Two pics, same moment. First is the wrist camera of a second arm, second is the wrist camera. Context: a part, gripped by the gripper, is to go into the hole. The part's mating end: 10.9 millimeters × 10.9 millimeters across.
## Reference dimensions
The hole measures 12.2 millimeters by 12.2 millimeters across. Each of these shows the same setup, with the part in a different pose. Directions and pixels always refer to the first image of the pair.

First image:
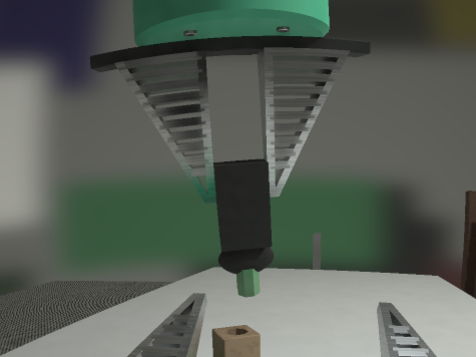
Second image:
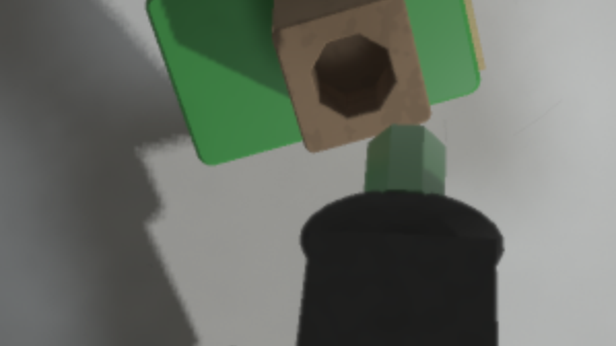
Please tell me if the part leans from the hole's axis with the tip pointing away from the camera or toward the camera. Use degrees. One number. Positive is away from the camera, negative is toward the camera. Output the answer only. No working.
16

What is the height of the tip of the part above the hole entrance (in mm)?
21.5 mm

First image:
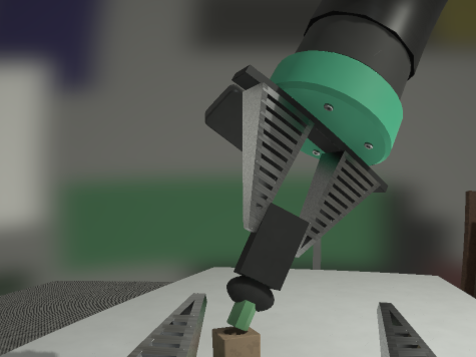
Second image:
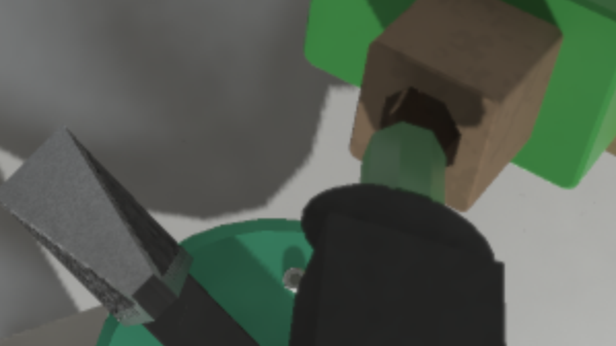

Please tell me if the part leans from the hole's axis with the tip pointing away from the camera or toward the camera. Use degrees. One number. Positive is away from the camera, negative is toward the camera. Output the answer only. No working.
-12

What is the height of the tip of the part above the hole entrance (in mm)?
3.2 mm

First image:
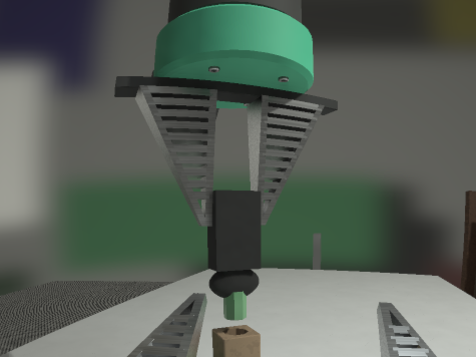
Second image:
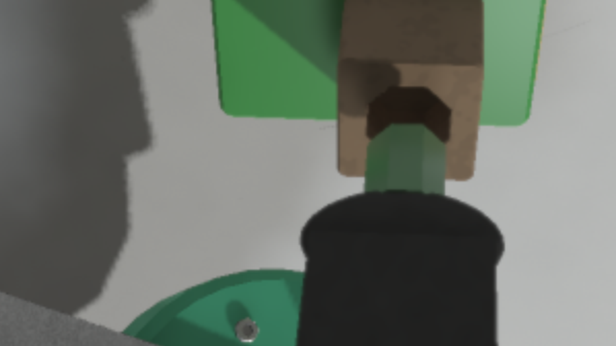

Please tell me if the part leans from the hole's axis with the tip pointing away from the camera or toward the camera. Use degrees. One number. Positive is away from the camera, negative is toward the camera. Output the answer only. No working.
0

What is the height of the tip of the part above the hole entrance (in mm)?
7.4 mm

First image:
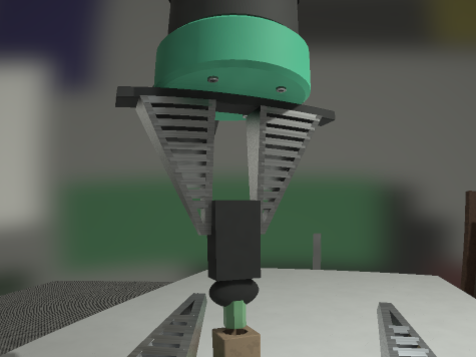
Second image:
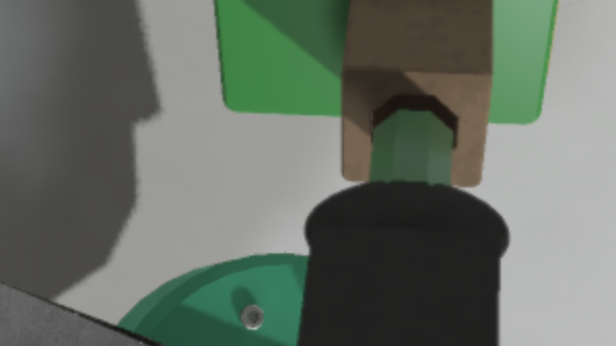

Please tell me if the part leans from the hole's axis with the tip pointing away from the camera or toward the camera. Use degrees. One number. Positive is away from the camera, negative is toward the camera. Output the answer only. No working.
0

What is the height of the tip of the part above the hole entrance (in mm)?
2.7 mm

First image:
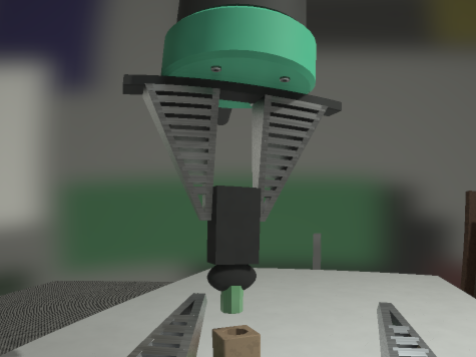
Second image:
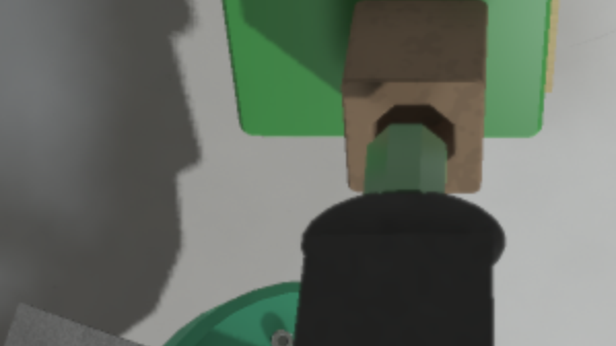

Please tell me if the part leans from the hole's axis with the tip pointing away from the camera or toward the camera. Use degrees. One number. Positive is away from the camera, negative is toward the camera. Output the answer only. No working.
-1

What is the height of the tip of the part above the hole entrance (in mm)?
9.7 mm

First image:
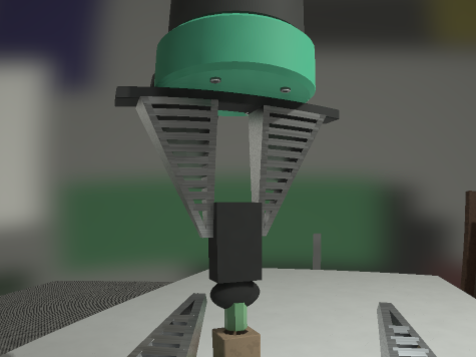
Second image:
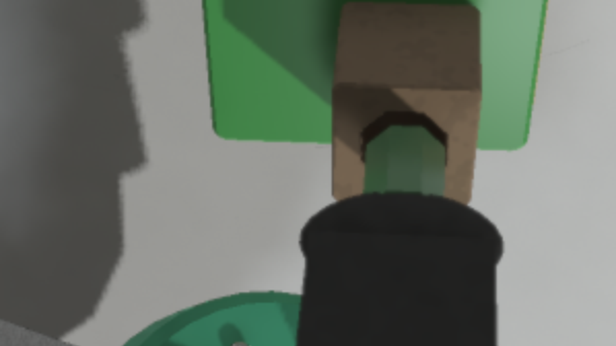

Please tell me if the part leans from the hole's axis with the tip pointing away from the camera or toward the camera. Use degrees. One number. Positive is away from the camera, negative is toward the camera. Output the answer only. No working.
0

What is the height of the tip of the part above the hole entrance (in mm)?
1.7 mm
